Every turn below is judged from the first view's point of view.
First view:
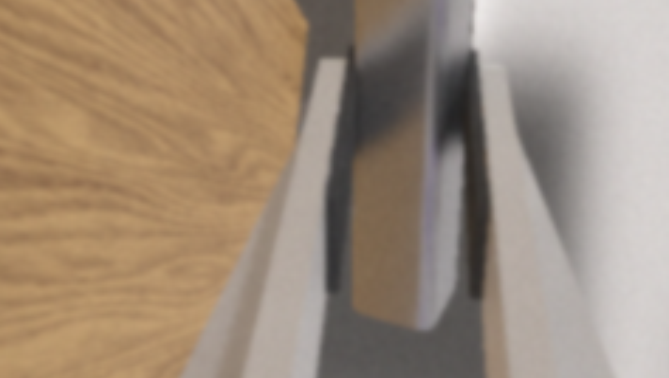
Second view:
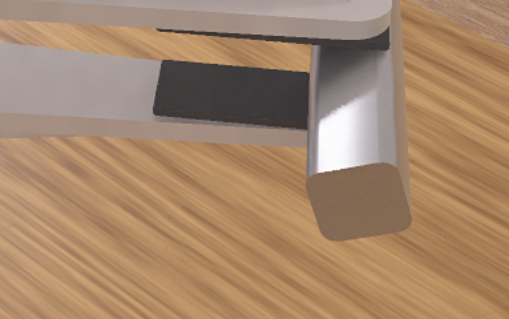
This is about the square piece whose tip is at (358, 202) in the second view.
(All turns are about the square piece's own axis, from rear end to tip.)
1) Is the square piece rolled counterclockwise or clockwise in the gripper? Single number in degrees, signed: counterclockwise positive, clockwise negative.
-20
